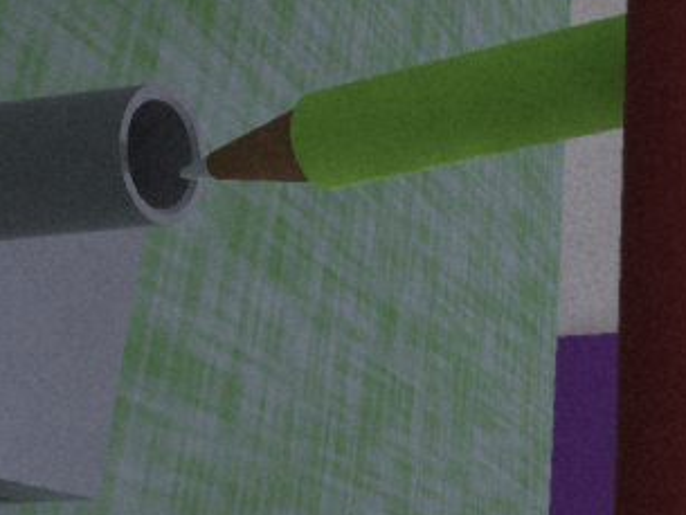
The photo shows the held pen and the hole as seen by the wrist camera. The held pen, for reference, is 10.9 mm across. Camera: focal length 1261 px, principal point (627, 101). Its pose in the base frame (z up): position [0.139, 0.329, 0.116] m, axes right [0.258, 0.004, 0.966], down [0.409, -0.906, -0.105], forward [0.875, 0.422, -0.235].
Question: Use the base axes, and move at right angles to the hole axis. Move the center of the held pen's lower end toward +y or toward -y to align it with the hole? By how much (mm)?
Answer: +y, 2.8 mm
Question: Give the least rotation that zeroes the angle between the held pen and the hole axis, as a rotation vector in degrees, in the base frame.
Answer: [1, 11, 0]
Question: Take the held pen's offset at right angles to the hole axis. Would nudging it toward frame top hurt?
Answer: No
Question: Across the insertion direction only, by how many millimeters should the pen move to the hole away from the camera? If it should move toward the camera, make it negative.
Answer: +1.3 mm
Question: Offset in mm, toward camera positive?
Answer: 1.3 mm
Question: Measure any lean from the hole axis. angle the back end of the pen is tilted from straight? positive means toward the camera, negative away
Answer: +9.0°
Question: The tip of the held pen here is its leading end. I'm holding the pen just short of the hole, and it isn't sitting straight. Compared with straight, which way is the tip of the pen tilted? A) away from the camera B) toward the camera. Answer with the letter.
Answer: A
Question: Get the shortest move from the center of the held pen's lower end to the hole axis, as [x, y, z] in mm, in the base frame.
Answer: [0.1, 2.8, 0.0]
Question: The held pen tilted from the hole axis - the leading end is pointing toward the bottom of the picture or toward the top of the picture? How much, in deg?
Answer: down, 5.7 deg
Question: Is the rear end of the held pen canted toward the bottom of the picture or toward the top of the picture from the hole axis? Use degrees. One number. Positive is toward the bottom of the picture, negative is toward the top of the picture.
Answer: -5.7
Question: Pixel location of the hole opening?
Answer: (165, 153)
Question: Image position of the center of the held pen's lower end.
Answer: (182, 173)
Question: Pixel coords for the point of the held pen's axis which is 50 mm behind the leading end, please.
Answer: (568, 83)
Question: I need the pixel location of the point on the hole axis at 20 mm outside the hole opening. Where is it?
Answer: (321, 136)
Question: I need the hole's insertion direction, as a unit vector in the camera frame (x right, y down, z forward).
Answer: [-0.97, 0.11, 0.24]
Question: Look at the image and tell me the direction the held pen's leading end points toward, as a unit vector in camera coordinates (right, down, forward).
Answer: [-0.90, 0.20, 0.38]
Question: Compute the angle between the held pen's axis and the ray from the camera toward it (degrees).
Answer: 47.9 deg
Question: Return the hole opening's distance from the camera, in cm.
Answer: 15.6 cm
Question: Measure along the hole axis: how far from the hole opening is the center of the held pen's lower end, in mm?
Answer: 2.9 mm
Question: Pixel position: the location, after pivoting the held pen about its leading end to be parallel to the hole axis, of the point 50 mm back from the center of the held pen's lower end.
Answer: (602, 129)
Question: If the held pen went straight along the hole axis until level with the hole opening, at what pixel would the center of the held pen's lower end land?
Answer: (160, 175)
